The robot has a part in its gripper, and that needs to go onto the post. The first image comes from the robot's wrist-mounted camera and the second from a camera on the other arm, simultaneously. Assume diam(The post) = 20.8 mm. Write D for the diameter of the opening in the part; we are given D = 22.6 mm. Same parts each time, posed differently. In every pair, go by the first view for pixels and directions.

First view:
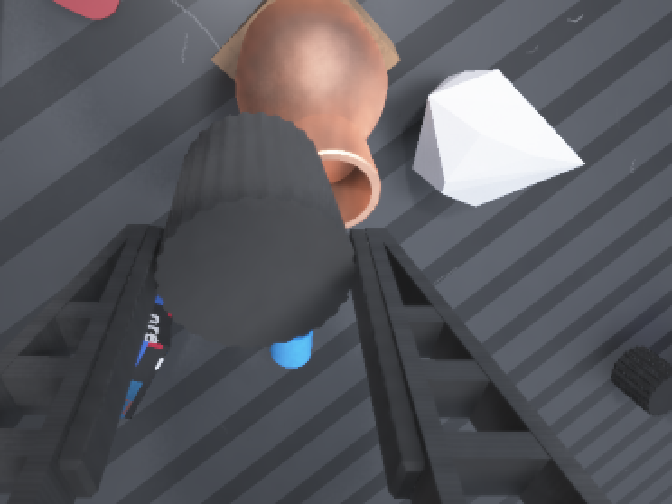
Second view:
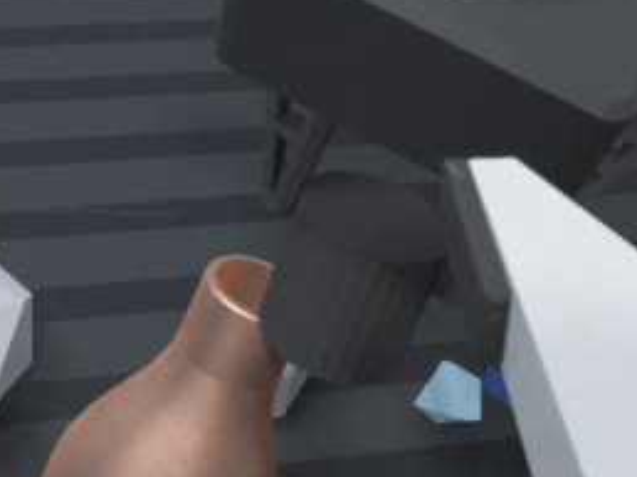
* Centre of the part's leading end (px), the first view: (252, 175)

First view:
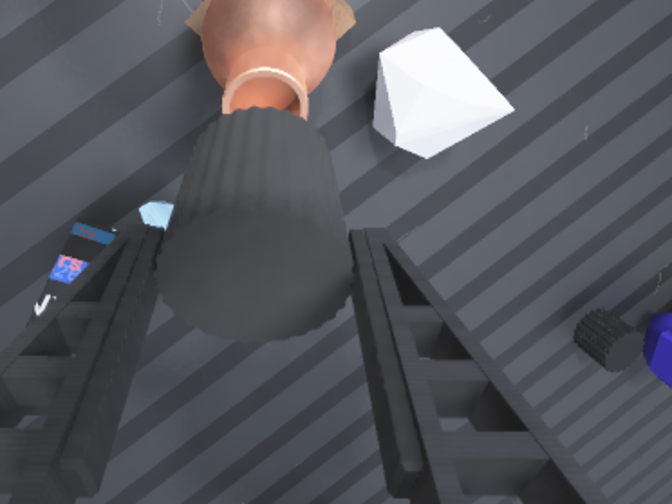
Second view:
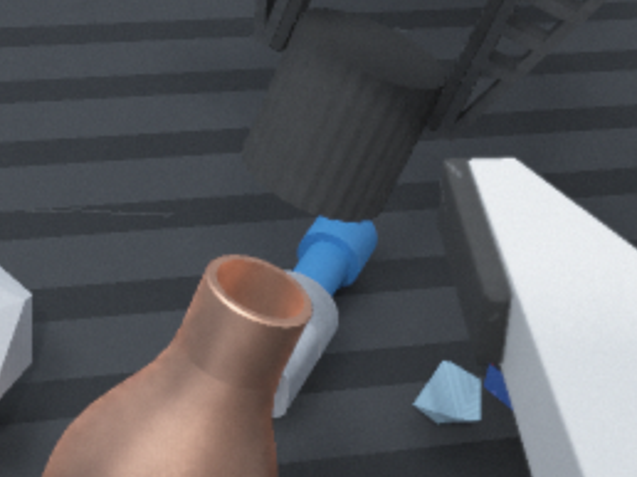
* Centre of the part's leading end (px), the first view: (261, 168)

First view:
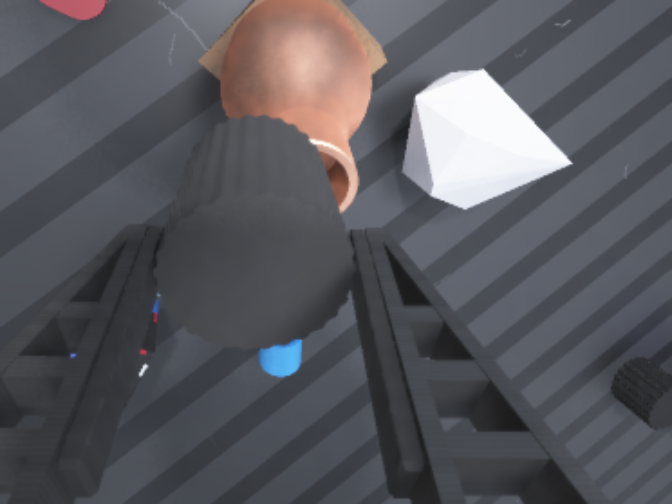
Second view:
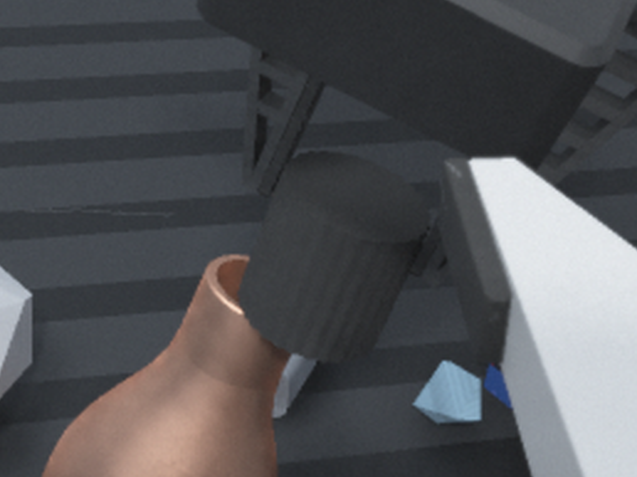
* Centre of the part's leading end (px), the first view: (255, 179)

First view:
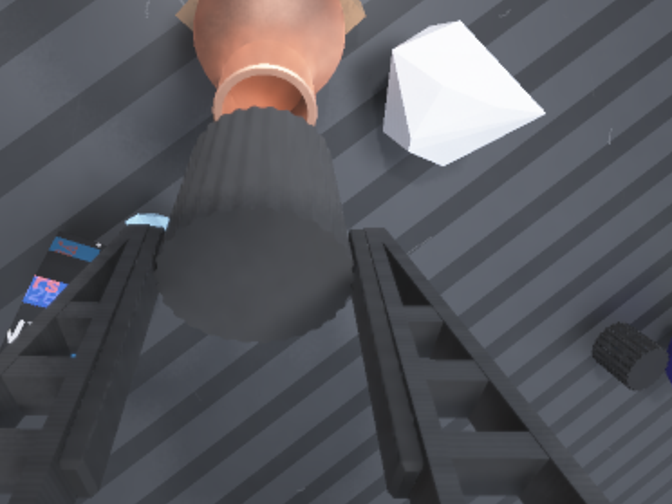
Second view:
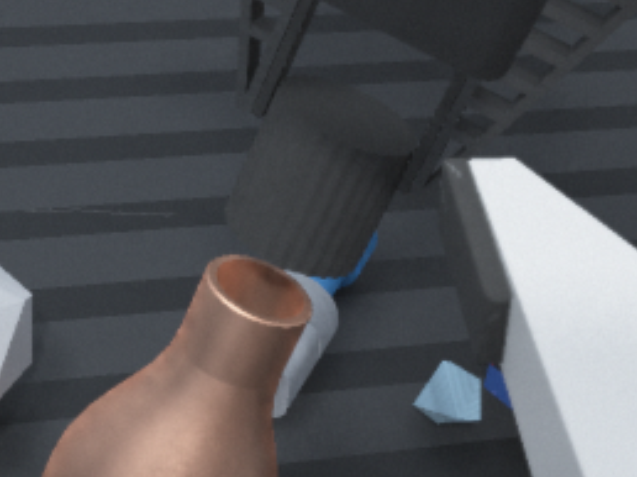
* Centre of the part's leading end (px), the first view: (261, 168)
